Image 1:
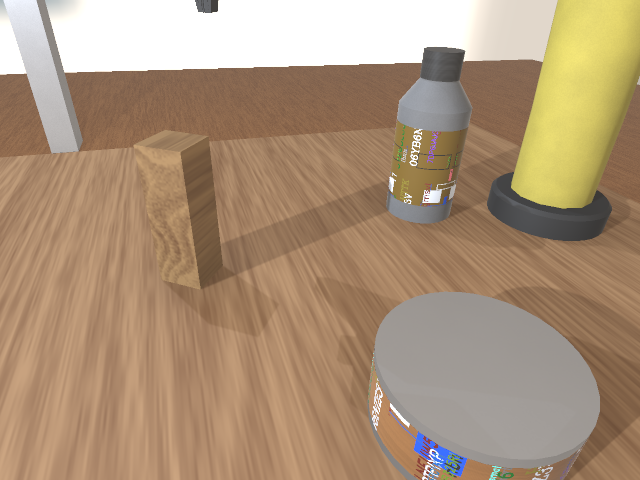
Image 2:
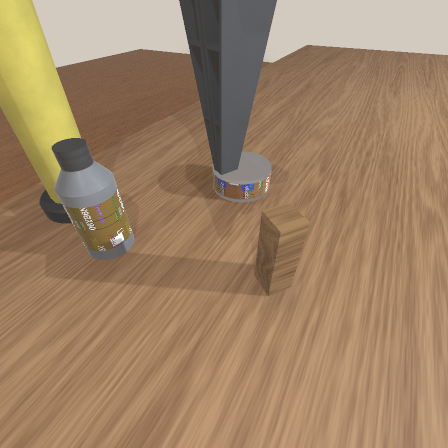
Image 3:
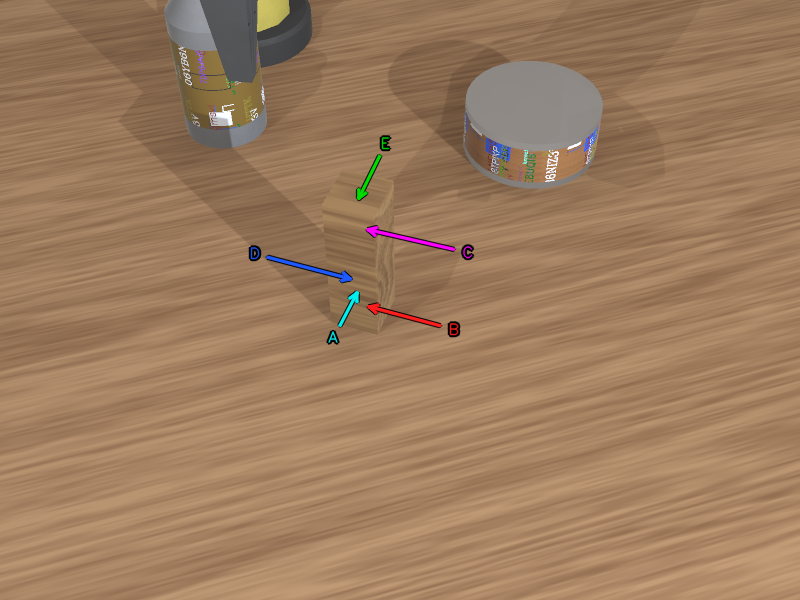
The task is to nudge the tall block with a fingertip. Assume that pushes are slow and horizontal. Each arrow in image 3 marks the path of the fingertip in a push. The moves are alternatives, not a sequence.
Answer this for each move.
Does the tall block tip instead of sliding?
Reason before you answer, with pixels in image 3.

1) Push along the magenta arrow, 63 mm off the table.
Center of mass: [360, 255]
Path: [453, 249] to [368, 229]
The push is 63 mm up, and the edge of the base is 14 mm past the center of mass.
Tipping takes table friction over about 0.2, and most tables have more.
Answer: Yes.

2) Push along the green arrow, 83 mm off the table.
Center of mass: [360, 255]
Path: [379, 156] to [358, 198]
The push is 83 mm up, and the edge of the base is 14 mm past the center of mass.
Tipping takes table friction over about 0.2, and most tables have more.
Answer: Yes.
